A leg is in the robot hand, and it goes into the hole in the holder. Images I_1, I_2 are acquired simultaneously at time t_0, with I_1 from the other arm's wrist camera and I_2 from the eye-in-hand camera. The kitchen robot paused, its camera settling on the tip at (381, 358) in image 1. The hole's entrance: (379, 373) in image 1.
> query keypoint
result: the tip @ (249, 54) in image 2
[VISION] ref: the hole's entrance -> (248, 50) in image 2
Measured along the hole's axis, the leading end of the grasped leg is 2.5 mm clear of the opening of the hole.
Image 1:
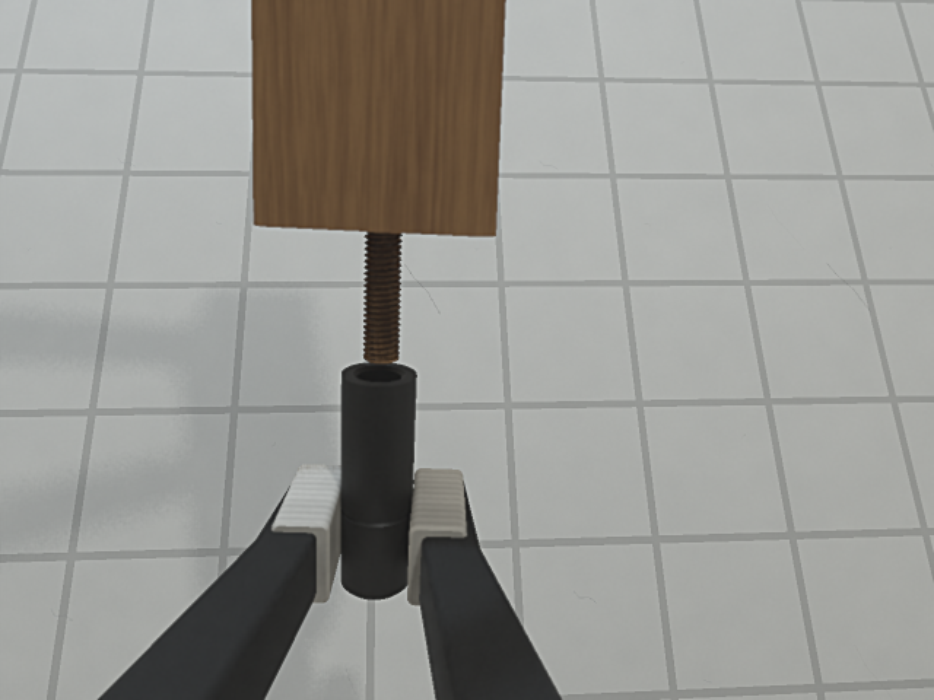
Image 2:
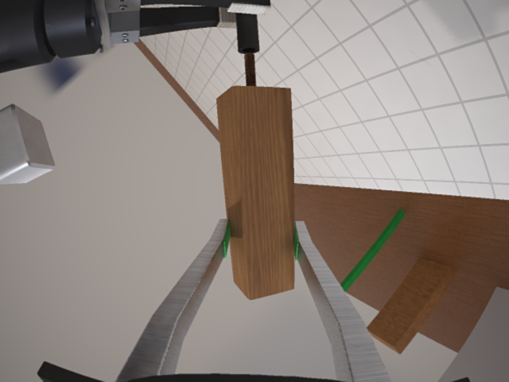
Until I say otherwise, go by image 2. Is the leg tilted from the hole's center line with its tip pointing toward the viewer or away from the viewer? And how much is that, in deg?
0.1° away
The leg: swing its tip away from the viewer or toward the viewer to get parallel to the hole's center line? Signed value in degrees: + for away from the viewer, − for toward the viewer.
-0.1
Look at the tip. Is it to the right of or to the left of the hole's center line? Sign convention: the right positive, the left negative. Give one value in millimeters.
0
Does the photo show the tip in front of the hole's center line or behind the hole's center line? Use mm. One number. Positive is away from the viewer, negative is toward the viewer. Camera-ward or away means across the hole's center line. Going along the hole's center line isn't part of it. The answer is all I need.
0
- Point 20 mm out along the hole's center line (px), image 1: (381, 251)
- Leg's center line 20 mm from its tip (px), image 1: (383, 235)
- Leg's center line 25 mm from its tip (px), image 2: (252, 97)
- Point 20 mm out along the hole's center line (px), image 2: (251, 84)
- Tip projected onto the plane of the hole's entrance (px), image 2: (249, 50)
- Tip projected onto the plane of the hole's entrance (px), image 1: (380, 373)
